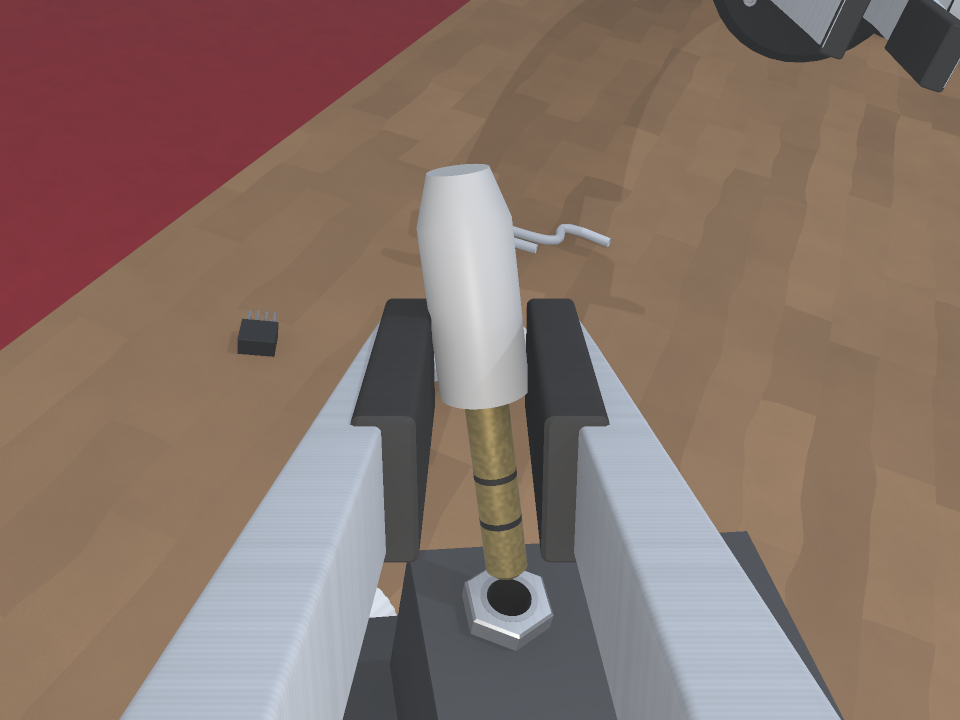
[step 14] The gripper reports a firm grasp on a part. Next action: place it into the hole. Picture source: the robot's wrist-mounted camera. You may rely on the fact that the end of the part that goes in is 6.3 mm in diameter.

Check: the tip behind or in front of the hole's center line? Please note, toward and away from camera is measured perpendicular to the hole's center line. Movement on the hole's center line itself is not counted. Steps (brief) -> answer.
Tip at (507, 571), hole at (509, 597)
Gap along the axis ≈ 2.9 mm
Pushed straight in, it lands at (504, 583)
Its miss has a component of 11.7 px away from the viewer
Scale that way ≈ 5.21 px/mm
Offset = 11.7 / 5.21 = 2.2 mm
Final answer: behind

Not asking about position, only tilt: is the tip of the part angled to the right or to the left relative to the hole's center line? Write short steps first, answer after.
Tip at (507, 571)
50 mm back along its center line: (468, 254)
If it were straight, that would be at (577, 310)
The difference has a component of 126.9 px to the left
At about 7.83 px/mm, that's 126.9 / 7.83 = 16.2 mm
Its top leans asin(16.2 / 50) = 19° that way, so its tip points to the right
Final answer: right

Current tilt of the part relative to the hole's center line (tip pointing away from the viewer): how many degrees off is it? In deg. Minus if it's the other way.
-15
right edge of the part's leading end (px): (521, 571)
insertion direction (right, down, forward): [-0.15, 0.77, 0.62]
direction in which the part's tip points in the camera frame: [0.12, 0.93, 0.35]
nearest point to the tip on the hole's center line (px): (512, 585)
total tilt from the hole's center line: 24 deg
